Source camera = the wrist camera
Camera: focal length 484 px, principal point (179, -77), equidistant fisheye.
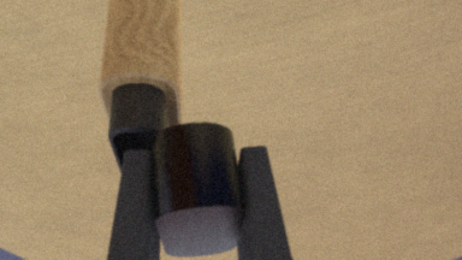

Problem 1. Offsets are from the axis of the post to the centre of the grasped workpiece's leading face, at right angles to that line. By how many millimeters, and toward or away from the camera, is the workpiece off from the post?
1.9 mm toward the camera.
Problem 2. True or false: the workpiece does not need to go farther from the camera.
False
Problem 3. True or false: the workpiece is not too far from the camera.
True
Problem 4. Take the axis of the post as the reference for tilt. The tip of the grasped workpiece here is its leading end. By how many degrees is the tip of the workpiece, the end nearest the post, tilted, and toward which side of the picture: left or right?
4° to the left
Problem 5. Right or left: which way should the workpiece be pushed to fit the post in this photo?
It should be pushed to the left.
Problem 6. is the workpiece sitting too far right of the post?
yes
